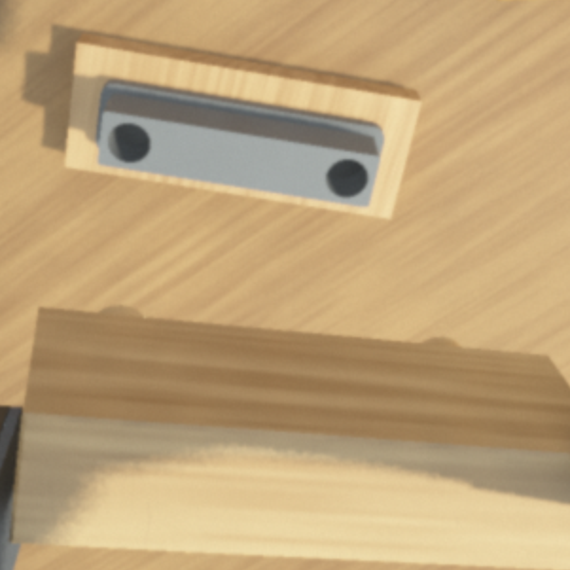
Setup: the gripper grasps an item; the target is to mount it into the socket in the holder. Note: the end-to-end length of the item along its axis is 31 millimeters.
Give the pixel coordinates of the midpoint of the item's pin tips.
(281, 345)

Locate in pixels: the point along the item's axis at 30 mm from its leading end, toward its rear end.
(322, 495)

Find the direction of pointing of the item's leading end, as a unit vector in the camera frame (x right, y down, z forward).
[-0.13, -0.42, 0.90]

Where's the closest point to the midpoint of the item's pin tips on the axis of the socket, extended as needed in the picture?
(228, 363)

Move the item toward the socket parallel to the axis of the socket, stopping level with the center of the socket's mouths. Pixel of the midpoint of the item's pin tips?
(275, 147)

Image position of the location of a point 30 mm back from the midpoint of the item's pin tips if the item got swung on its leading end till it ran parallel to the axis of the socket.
(286, 503)

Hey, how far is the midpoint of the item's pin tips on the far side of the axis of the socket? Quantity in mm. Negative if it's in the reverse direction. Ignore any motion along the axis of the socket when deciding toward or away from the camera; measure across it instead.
-3.1

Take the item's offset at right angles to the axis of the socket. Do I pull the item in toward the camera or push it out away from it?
Push it out away from the camera, 3.1 mm.

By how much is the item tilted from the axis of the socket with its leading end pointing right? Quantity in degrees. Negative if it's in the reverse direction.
-7

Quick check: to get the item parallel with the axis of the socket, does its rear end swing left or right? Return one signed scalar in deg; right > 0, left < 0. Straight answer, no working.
-7

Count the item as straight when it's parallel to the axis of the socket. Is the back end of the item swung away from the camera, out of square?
No

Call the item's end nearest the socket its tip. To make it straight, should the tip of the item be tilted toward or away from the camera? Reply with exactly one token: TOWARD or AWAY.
TOWARD

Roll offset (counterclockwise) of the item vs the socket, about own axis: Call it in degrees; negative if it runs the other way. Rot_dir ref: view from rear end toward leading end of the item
-1

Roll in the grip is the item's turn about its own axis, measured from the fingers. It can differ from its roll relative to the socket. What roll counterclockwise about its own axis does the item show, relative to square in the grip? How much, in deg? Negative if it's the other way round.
-14
